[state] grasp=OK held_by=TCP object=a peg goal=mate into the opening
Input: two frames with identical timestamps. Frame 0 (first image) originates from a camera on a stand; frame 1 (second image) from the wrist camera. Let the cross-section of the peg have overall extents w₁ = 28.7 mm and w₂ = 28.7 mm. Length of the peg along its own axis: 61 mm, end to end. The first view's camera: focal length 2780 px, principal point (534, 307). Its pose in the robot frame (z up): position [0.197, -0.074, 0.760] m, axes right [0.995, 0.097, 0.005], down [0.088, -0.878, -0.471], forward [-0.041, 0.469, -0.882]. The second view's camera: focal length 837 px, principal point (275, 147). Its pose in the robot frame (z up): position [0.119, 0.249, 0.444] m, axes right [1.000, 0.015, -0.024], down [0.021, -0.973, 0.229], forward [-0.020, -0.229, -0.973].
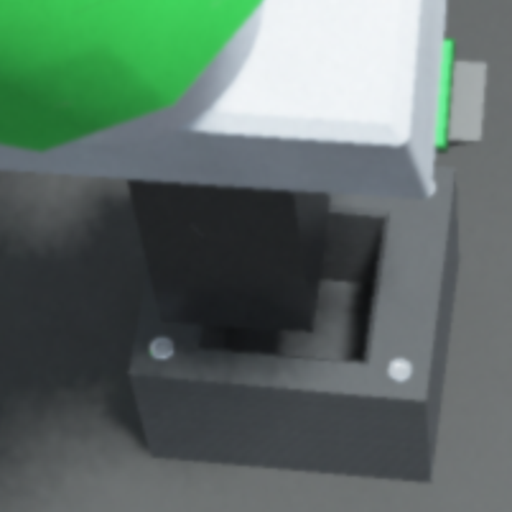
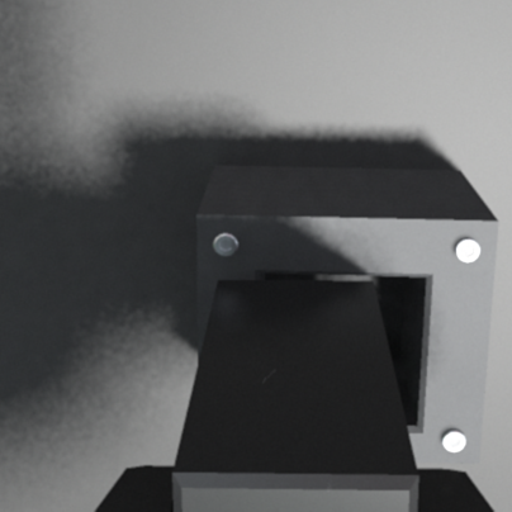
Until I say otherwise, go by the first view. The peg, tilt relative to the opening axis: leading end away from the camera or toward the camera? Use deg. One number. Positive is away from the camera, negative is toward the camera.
0

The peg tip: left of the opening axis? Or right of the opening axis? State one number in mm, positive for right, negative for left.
-8.0

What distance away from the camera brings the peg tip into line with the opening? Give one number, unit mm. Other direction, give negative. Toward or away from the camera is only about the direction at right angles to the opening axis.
-4.0

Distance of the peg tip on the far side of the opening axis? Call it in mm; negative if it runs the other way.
4.0

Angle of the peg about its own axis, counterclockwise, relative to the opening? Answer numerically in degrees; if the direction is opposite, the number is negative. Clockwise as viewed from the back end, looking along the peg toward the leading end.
1

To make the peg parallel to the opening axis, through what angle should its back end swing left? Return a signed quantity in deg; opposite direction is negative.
0
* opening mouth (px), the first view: (292, 278)
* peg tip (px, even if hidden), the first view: (247, 263)
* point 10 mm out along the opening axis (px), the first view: (288, 252)
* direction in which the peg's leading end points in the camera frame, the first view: [-0.01, 0.47, 0.88]
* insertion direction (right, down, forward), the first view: [-0.01, 0.47, 0.88]
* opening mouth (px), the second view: (340, 353)
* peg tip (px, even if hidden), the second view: (295, 348)
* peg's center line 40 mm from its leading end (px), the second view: (295, 477)
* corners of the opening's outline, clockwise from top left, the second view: (260, 275), (427, 279), (418, 429), (258, 424)
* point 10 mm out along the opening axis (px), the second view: (343, 379)
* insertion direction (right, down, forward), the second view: [0.02, -0.23, 0.97]
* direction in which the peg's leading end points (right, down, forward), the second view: [0.02, -0.23, 0.97]
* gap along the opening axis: 1.6 mm
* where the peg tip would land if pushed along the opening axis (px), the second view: (295, 344)
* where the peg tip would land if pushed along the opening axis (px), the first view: (248, 267)
